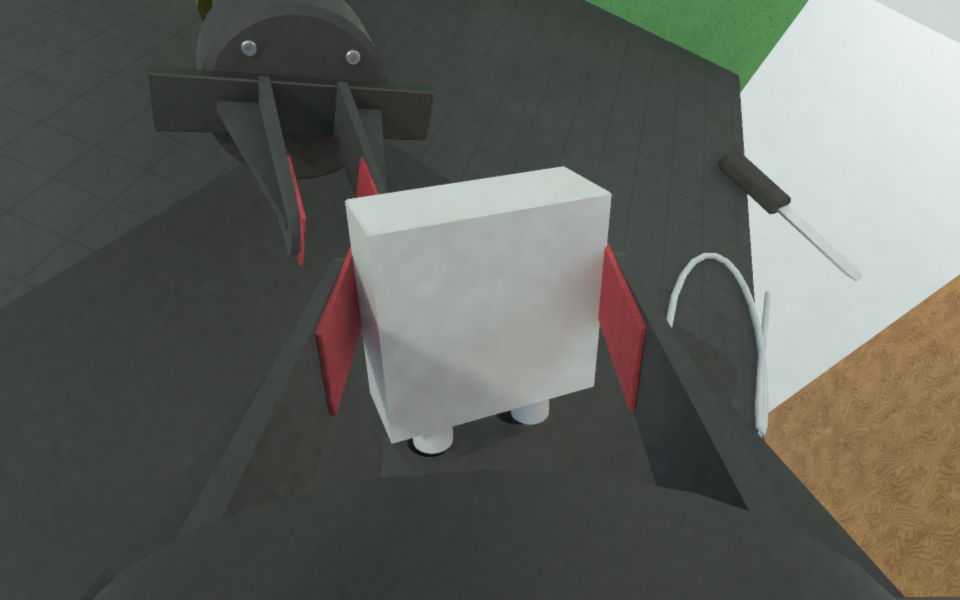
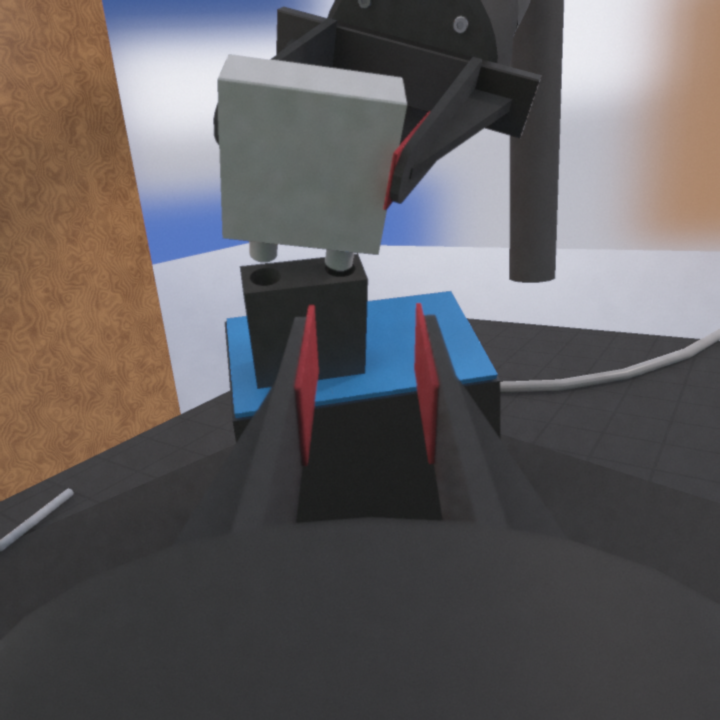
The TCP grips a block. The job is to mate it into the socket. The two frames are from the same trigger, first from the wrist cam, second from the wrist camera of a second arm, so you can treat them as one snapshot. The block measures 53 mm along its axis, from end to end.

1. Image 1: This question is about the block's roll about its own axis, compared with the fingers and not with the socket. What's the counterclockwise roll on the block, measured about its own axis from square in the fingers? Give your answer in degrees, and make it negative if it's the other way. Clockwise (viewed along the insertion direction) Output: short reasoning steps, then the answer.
Across its leading end, its midline runs from (415,446) to (545,409)
Square in the fingers, that would run from (412,428) to (553,426)
So it's rolled about 22° counterclockwise
So: +22

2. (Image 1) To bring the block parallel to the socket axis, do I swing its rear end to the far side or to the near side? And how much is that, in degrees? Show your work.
If it were straight, the block would be seen about 51° from end-on
It's seen about 49° from end-on
Its rear end leans 51 - 49 = 2° to the near side, so its leading end points to the far side
So: 2° to the far side

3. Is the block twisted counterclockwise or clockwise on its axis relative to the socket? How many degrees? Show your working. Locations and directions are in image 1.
Across its leading end, its midline runs from (415,446) to (545,409)
Matched to the socket, that would run from (421,456) to (538,401)
So it's rolled about 12° clockwise
So: 12° clockwise

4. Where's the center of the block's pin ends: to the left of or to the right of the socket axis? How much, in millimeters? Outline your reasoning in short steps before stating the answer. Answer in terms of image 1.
Leading end at (482,427), socket at (472,426)
Gap along the axis ≈ 2.3 mm
Pushed straight in, it lands at (481,435)
Its miss has a component of 10.1 px right
Scale that way ≈ 4.51 px/mm
Offset = 10.1 / 4.51 = 2.2 mm
So: 2.2 mm right

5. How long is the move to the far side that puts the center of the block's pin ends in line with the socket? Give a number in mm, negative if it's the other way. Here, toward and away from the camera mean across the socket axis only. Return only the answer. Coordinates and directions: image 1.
+2.8

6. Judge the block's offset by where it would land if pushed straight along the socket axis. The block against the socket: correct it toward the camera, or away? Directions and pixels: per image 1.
away

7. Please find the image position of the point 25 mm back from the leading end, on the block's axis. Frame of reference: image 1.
(480,330)

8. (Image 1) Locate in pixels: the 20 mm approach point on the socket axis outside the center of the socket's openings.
(481,351)

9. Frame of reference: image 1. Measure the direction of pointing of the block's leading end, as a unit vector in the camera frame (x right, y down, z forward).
[0.02, 0.87, 0.49]

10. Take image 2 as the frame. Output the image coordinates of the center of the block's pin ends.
(301,259)

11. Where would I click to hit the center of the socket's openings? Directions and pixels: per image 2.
(303,272)

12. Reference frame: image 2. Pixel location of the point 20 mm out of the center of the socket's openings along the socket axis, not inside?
(299,212)

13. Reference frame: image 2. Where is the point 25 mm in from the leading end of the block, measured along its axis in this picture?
(306,184)

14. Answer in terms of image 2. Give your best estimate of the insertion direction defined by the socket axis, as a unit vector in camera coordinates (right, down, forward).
[-0.02, 0.73, 0.69]

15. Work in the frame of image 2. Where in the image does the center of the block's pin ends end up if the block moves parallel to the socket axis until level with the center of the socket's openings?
(301,265)

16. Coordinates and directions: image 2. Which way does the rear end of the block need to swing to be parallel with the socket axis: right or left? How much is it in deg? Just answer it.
7° left

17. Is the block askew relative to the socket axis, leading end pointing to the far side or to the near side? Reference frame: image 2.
Far side

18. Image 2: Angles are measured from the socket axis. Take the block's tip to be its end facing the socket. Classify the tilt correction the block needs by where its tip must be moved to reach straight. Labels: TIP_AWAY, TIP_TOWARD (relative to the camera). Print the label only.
TIP_TOWARD
